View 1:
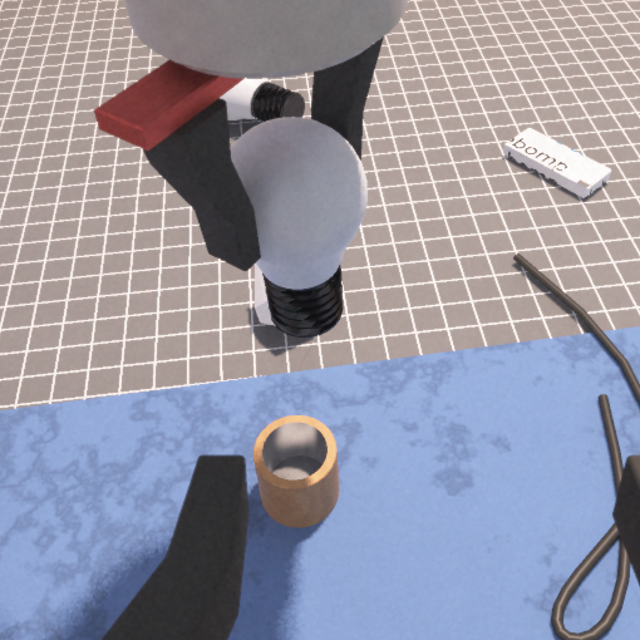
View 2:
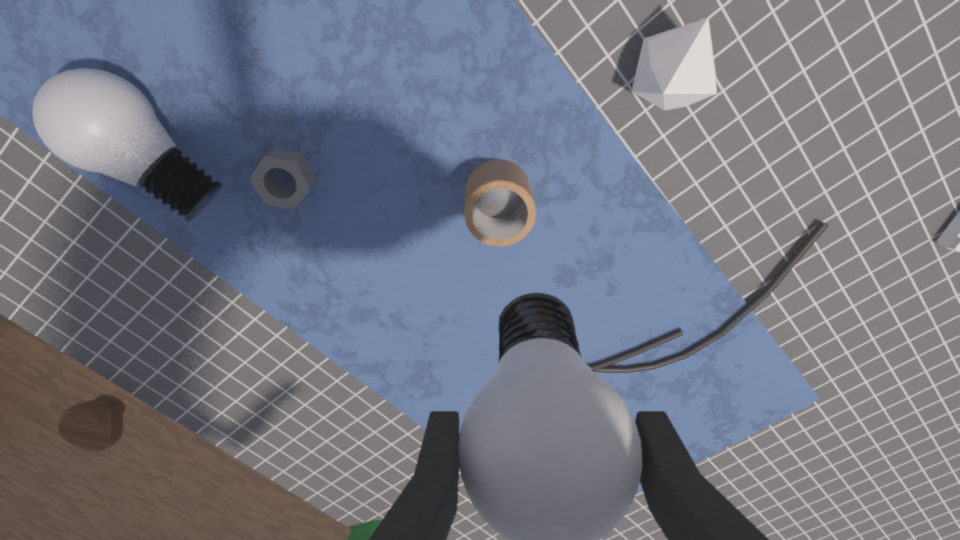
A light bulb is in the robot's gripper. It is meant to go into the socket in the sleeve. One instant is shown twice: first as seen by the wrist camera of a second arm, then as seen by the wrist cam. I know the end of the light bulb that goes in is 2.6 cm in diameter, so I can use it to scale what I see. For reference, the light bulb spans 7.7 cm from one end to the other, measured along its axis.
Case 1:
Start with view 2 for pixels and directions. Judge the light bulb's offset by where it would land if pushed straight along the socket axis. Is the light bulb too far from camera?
Yes
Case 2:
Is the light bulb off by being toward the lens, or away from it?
Away from the lens, 6.3 mm.
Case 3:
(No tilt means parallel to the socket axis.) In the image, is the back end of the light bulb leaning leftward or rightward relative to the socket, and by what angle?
Leftward, 2.3°
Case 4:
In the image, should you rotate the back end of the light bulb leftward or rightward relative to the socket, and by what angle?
Rightward, 2.3°
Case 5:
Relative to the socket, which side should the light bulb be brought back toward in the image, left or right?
Left
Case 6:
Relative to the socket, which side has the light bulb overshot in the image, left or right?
Right
